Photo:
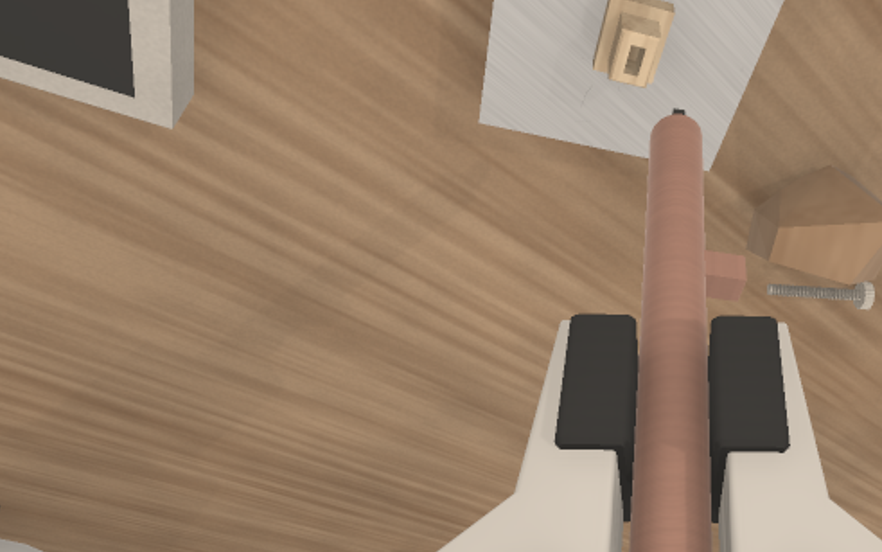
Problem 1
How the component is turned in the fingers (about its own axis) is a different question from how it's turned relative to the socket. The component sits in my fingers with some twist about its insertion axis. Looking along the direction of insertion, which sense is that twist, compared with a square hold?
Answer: Clockwise

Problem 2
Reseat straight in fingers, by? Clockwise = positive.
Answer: -11°

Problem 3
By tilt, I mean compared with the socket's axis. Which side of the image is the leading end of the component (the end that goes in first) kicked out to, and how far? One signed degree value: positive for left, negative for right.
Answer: -5°

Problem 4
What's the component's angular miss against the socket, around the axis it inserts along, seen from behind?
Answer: 6 degrees counterclockwise

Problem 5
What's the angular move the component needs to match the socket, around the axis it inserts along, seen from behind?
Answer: 6 degrees clockwise

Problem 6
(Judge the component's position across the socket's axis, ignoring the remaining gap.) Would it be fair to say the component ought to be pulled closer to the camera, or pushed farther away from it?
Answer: pulled

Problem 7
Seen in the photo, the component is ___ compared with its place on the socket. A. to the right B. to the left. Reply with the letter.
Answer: A

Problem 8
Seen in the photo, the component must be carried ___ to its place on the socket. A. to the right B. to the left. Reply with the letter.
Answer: B

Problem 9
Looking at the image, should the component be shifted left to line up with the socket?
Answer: Yes
